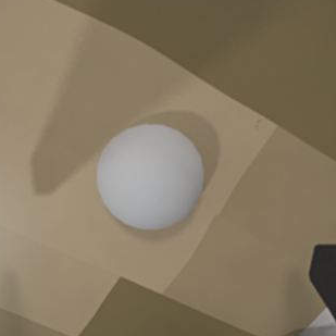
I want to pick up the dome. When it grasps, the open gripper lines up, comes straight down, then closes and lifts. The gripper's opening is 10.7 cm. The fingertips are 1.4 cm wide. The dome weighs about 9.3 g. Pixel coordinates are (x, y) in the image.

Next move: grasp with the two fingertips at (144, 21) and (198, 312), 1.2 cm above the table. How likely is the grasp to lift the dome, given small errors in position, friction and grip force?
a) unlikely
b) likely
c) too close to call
c
